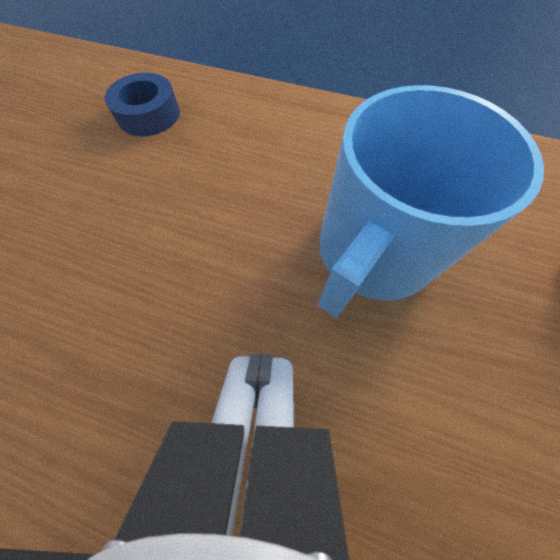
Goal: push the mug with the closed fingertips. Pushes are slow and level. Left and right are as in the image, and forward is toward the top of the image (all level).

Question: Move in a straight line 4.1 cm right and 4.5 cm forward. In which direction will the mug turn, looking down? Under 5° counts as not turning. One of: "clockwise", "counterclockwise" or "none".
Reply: none

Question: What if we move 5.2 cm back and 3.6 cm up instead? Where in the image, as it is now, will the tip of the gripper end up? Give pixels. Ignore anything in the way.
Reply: [247, 555]

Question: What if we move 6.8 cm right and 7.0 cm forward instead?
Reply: [385, 238]

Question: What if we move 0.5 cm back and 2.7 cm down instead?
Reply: [264, 380]

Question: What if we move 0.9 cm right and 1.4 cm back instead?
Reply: [280, 399]

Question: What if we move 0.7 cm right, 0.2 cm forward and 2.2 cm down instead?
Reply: [276, 366]
